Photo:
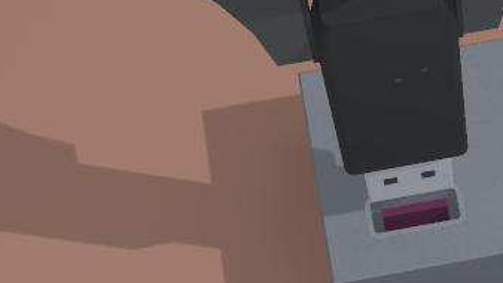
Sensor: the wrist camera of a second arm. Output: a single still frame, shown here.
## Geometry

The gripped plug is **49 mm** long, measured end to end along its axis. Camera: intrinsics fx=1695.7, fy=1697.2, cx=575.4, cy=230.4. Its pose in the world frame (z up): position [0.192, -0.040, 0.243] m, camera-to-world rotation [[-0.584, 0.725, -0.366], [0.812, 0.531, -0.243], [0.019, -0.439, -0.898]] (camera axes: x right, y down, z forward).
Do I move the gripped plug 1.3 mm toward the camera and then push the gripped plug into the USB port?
Yes. It's already straight, so go ahead.

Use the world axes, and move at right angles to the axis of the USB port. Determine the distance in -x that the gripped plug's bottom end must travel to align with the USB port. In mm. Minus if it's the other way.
-0.7

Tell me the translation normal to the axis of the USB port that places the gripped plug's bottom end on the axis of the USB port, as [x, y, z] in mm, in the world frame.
[0.7, 1.1, 0.0]

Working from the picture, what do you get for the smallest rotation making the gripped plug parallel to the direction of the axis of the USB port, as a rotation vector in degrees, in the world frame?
[1, -1, 0]

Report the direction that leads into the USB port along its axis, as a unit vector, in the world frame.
[0.00, 0.00, -1.00]

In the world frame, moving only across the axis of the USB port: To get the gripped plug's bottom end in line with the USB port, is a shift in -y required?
No

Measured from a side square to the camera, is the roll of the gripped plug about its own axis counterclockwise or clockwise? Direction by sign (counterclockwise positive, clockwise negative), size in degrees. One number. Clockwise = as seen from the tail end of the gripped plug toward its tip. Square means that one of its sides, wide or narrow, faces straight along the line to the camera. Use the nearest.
1.9

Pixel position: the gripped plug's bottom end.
[409, 181]

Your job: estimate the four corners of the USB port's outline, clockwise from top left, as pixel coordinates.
[369, 202], [455, 187], [461, 218], [374, 234]

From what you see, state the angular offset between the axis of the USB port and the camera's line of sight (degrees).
27.0 degrees

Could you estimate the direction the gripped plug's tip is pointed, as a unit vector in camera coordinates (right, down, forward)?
[-0.02, 0.42, 0.91]

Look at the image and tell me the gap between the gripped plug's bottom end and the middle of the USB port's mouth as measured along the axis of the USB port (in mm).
6.6 mm

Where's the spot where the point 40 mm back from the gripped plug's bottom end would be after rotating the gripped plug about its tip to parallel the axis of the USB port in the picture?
[386, 27]

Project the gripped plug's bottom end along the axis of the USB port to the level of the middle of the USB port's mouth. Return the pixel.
[412, 203]

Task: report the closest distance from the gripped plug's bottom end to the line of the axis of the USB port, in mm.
1.3 mm
